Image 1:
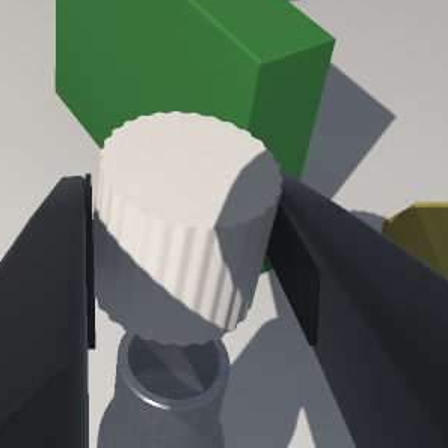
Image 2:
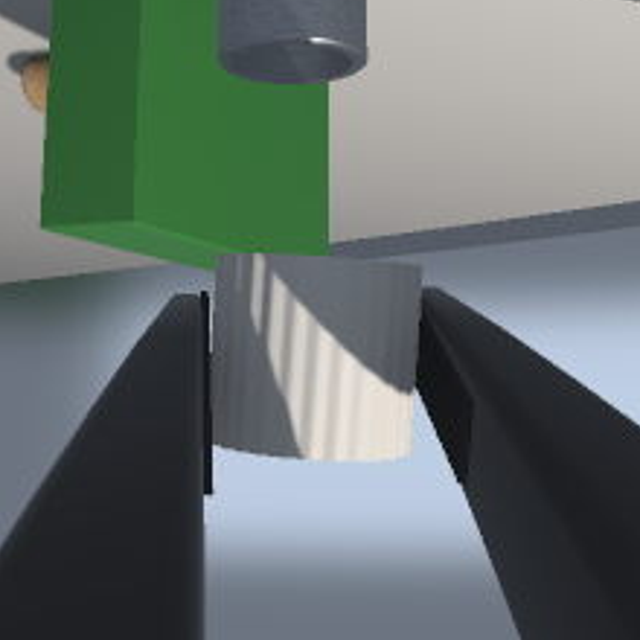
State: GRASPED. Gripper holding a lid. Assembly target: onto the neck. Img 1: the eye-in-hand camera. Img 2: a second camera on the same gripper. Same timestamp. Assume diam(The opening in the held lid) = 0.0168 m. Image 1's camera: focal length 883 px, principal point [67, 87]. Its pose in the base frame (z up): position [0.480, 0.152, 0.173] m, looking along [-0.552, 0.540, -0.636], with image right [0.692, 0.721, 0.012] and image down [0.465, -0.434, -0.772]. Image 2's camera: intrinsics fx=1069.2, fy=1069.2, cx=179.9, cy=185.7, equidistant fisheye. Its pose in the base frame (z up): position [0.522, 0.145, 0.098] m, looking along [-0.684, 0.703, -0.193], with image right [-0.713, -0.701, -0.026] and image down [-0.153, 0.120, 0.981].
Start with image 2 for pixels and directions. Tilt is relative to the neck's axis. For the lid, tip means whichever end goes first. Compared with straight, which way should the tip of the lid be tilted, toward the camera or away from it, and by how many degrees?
Away from the camera, 4.7°

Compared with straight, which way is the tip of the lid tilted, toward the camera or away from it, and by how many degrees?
Toward the camera, 4.7°

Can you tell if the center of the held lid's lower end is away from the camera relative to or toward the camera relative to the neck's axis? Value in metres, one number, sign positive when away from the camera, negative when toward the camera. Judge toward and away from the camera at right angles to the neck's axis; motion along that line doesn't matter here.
-0.0027

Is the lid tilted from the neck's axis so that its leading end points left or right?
right

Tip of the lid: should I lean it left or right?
Left.
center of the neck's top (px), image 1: [173, 357]
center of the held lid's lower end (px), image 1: [170, 279]
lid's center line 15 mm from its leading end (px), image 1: [186, 189]
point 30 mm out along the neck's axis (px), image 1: [195, 216]
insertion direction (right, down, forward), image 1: [-0.01, 0.77, 0.64]
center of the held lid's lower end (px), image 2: [319, 261]
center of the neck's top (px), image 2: [292, 63]
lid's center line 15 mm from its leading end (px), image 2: [309, 410]
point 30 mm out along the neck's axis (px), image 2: [290, 346]
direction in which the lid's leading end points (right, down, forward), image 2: [0.07, -0.99, 0.11]
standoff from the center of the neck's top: 0.0215 m
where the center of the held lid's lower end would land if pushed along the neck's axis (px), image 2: [319, 55]
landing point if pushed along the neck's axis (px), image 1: [157, 376]
